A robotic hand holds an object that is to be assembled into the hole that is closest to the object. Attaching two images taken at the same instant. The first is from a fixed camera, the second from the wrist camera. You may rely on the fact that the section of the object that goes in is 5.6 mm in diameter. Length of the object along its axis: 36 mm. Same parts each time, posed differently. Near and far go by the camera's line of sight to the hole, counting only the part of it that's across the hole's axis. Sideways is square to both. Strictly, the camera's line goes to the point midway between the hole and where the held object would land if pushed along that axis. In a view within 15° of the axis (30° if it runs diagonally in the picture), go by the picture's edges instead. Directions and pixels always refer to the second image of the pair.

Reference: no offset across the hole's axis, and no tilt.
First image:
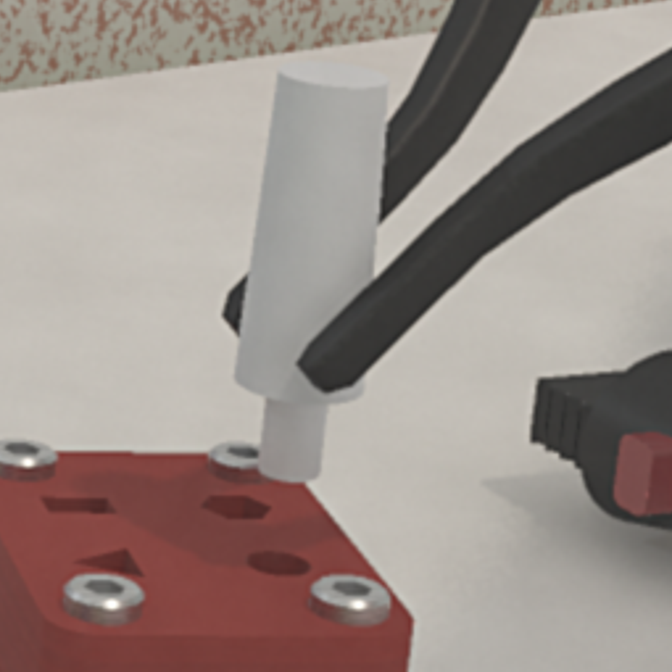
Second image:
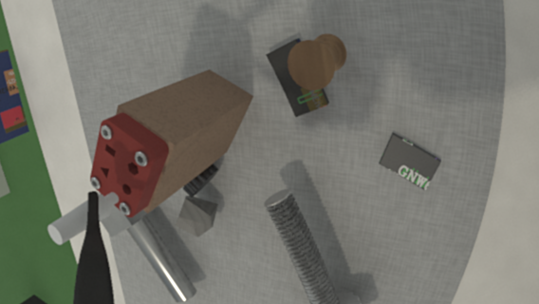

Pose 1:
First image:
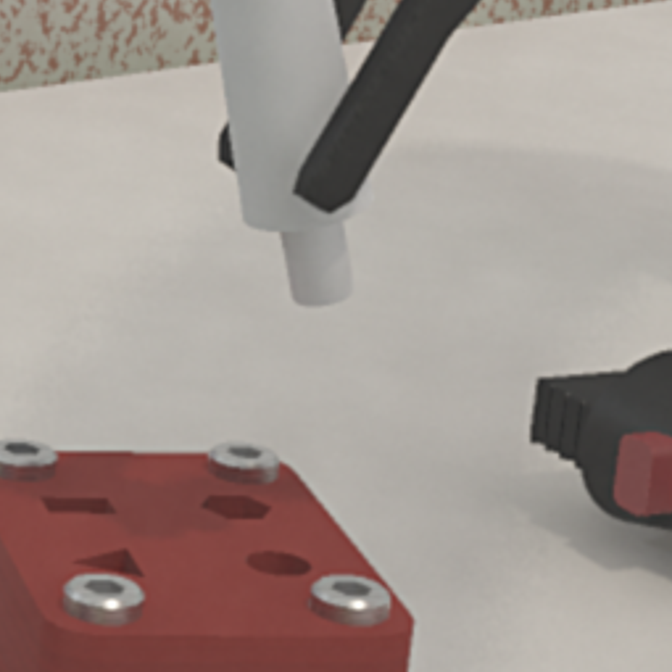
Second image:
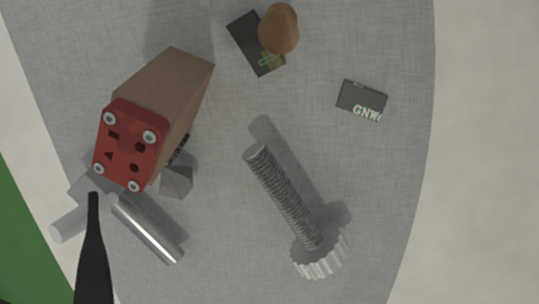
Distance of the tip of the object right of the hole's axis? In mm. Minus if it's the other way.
1.3
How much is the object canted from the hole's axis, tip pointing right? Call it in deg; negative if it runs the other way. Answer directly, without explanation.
16
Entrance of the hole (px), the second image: [133, 167]
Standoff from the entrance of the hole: 25.1 mm
